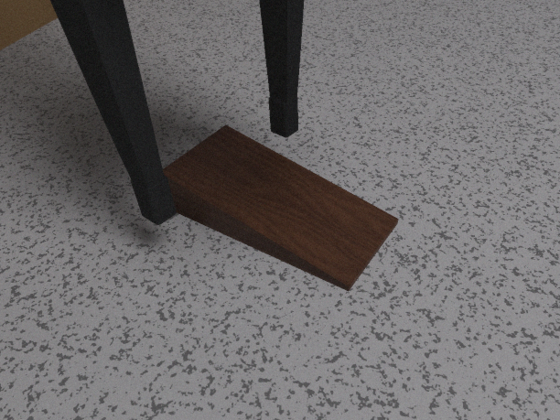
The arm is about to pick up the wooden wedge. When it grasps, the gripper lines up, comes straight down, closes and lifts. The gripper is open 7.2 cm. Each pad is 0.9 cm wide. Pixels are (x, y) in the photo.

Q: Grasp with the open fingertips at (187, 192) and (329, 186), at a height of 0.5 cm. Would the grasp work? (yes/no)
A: no
